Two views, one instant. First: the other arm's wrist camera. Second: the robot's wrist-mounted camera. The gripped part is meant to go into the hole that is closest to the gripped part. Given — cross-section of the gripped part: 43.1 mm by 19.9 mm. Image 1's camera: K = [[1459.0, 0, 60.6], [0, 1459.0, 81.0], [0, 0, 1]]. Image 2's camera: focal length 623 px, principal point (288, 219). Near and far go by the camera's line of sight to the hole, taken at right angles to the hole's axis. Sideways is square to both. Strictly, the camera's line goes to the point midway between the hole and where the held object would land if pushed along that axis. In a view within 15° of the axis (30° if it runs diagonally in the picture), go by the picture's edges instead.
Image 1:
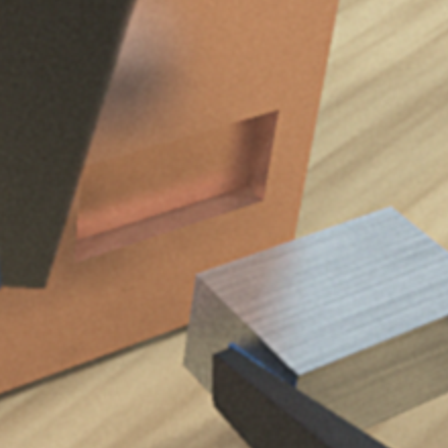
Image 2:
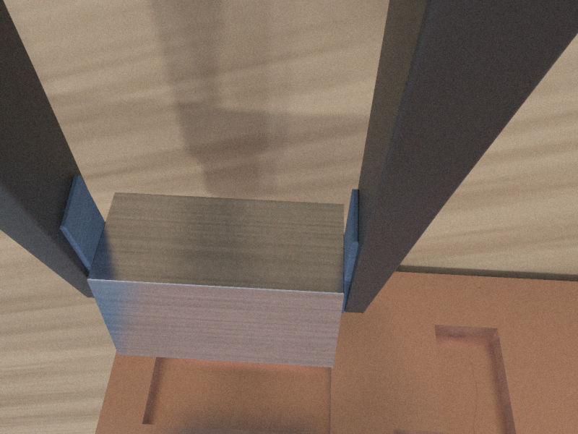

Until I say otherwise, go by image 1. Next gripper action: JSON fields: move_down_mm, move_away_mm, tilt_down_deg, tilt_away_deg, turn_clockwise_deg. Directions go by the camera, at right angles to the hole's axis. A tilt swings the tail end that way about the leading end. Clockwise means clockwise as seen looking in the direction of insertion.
{"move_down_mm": 0.2, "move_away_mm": -0.5, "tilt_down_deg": 0, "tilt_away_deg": 0, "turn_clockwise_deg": 0}
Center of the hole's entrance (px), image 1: (178, 184)
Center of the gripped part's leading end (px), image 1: (288, 283)
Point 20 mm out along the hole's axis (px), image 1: (241, 242)
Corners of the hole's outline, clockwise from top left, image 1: (82, 166), (279, 109), (263, 200), (74, 263)
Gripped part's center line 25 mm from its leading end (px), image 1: (384, 371)
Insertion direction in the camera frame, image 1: [-0.52, -0.47, 0.71]
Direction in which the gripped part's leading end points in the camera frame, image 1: [-0.52, -0.48, 0.71]
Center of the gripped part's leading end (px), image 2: (231, 318)
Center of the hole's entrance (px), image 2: (240, 386)
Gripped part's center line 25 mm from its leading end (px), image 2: (223, 245)
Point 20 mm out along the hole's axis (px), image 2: (236, 348)
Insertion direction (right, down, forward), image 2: [-0.01, 0.64, 0.77]
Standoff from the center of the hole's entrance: 33.0 mm
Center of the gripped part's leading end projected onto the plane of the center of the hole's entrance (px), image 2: (238, 385)
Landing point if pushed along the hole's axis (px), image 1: (180, 185)
